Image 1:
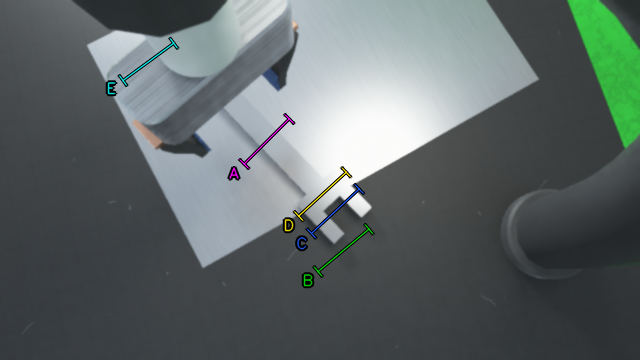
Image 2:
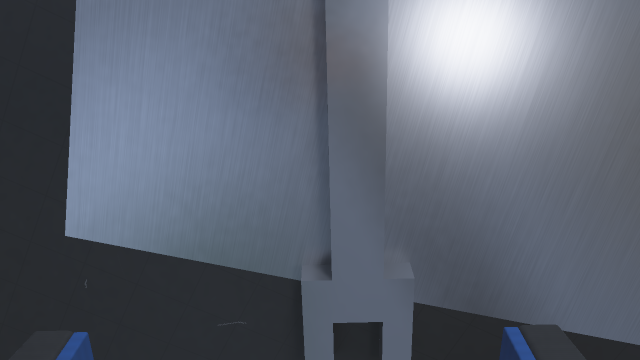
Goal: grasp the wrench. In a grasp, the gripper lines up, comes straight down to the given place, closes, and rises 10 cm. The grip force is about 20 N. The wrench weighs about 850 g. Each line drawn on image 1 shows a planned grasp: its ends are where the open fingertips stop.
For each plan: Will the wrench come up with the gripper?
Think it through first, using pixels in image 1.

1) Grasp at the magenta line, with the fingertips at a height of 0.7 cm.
Open fingertips: (244, 163) and (289, 118)
Way in: clear.
The fingers overlap it by 0.7 cm from their tips.
Width at the pads: 2.4 cm
Once gripped, the pads press on it head-on.
Weight: about 850 g
Center of mass: (265, 136), 0.5 cm horizontally from the middle of where it's gripped
The pads can hold that.
Answer: Yes
